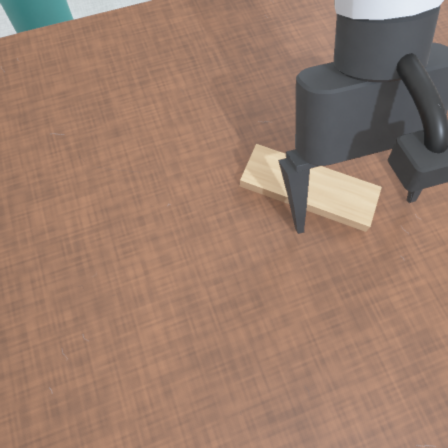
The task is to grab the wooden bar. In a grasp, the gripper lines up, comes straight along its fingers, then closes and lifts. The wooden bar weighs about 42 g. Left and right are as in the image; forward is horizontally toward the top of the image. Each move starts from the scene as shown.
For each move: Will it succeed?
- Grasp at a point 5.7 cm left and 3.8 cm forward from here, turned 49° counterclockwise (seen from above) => Yes.
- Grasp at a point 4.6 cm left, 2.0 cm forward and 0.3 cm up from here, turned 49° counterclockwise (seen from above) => Yes.
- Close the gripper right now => No.
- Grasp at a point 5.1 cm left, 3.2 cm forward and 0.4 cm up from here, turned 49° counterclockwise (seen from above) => Yes.
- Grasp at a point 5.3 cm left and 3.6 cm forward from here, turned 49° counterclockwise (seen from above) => Yes.
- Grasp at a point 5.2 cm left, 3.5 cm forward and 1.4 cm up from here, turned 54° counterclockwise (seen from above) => No.
